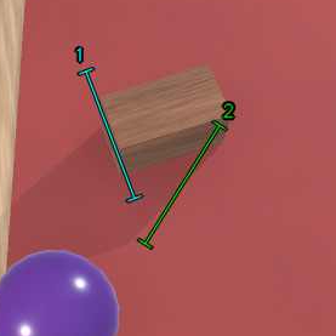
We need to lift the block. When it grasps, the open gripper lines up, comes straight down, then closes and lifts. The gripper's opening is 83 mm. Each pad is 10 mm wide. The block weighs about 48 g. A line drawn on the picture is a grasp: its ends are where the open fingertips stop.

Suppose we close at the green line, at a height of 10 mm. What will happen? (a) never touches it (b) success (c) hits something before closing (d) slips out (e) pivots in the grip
c
